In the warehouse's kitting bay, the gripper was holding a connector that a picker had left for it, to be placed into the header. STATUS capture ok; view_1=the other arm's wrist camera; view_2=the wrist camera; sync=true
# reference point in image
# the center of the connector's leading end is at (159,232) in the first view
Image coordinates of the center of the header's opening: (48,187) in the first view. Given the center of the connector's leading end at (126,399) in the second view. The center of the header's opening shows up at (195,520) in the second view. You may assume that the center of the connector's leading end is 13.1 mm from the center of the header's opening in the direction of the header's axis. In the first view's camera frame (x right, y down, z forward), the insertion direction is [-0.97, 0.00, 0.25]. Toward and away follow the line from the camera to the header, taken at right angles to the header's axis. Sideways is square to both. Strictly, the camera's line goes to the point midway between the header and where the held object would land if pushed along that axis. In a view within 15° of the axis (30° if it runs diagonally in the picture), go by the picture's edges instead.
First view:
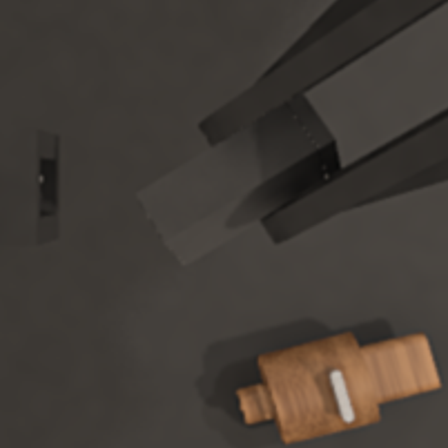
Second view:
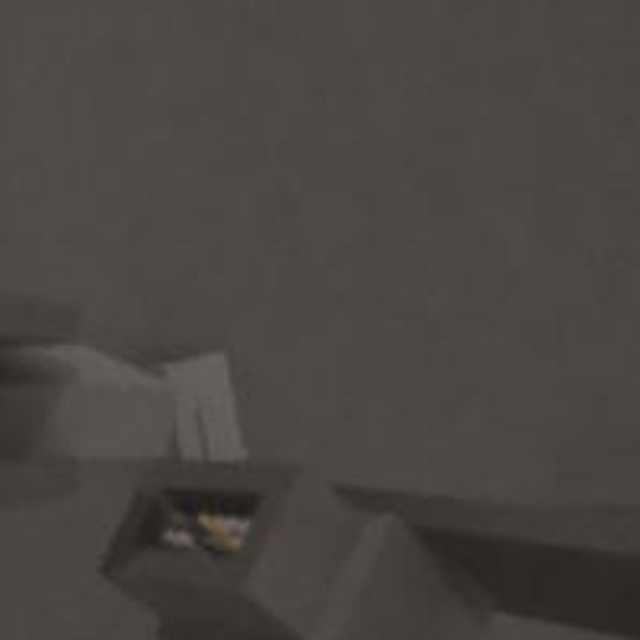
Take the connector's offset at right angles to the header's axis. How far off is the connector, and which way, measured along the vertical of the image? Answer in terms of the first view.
5.3 mm toward the bottom
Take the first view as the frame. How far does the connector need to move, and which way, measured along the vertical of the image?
5.3 mm toward the top
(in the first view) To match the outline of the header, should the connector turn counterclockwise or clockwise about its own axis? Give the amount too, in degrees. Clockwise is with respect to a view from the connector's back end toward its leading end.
15.5° counterclockwise
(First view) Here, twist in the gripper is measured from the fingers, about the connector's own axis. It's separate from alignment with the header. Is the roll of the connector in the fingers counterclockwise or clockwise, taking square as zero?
Clockwise
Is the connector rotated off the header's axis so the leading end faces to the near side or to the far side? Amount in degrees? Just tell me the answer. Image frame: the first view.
0.4° to the near side
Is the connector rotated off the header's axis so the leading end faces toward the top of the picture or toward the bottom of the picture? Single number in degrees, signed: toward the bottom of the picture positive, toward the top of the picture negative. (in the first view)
32.1
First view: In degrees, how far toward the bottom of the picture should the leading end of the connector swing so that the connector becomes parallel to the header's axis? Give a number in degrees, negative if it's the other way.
-32.1
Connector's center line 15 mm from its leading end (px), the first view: (272,163)
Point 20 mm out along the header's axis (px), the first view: (220,187)
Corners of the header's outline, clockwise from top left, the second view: (159,486), (264,493), (233,558), (129,546)
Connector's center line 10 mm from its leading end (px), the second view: (36,399)
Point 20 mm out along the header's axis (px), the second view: (49,407)
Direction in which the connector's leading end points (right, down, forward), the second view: [0.85, 0.01, 0.53]
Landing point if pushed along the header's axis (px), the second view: (218,473)
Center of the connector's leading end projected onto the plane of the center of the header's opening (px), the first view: (48,231)
